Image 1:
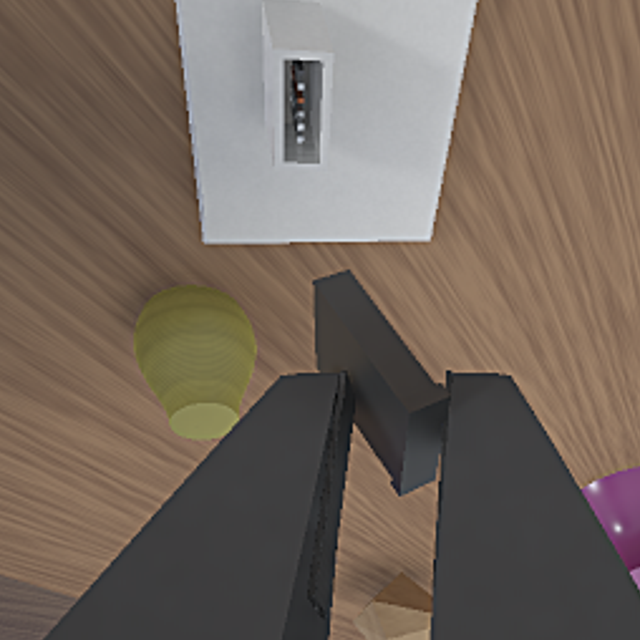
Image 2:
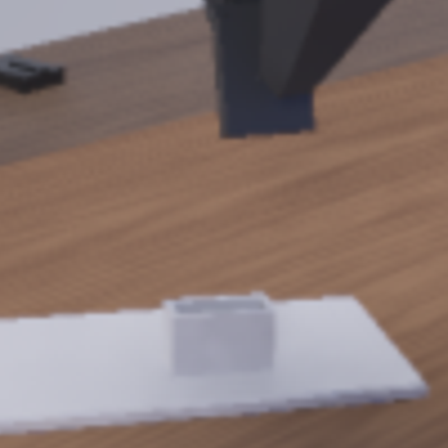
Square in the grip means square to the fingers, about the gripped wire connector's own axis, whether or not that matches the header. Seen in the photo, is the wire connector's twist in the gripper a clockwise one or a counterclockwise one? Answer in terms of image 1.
It's a clockwise twist.
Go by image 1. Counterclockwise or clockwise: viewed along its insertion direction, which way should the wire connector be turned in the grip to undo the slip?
It should be turned counterclockwise in the grip.
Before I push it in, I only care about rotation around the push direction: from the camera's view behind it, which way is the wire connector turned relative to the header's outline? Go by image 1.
Counterclockwise
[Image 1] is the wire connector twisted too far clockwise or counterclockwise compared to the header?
counterclockwise
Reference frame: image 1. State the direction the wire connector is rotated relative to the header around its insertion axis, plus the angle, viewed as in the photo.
counterclockwise, 2°
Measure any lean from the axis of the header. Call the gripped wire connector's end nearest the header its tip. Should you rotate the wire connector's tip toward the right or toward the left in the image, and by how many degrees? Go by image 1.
Toward the right, 19°
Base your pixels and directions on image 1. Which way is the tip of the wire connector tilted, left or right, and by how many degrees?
Left, 19 degrees
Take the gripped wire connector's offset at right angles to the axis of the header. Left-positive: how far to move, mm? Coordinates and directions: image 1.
-2 mm
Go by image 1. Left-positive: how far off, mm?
2 mm
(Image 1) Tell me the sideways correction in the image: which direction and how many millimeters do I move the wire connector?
Right, 2 mm
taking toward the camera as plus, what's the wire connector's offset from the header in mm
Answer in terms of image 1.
-6 mm
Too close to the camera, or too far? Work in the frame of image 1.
Too far.
